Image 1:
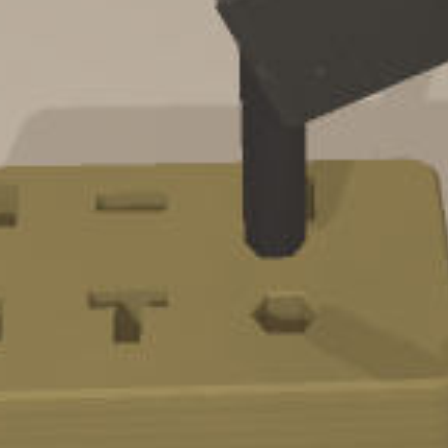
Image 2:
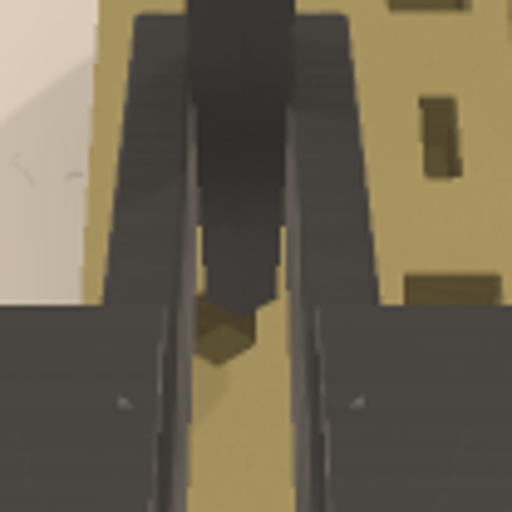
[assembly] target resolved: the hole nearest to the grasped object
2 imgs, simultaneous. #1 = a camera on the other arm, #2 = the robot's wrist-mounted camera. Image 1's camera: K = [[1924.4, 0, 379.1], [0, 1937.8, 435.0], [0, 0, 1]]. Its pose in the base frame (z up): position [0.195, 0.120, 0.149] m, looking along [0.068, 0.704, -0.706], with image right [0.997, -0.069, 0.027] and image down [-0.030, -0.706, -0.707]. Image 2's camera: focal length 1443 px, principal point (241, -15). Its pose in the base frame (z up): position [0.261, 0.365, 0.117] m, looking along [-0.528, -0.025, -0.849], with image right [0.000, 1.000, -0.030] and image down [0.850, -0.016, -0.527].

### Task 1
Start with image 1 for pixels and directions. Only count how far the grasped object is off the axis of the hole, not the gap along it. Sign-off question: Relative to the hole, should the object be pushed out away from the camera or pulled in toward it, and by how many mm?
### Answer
In toward the camera, 3.1 mm
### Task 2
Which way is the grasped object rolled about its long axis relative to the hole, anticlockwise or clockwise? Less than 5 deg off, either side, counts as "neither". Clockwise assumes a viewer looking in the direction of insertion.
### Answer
neither
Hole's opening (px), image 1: (284, 312)
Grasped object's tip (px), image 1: (275, 241)
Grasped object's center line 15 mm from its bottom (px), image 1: (274, 163)
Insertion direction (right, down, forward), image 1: [-0.03, 0.71, 0.71]
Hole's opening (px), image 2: (218, 322)
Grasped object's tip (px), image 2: (241, 278)
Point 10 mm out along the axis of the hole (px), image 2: (215, 295)
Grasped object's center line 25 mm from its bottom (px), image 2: (241, 193)
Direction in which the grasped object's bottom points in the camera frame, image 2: [0.00, 0.53, 0.85]
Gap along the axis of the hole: 12.3 mm
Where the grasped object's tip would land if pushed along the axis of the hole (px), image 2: (244, 313)
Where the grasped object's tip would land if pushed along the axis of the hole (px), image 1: (276, 299)
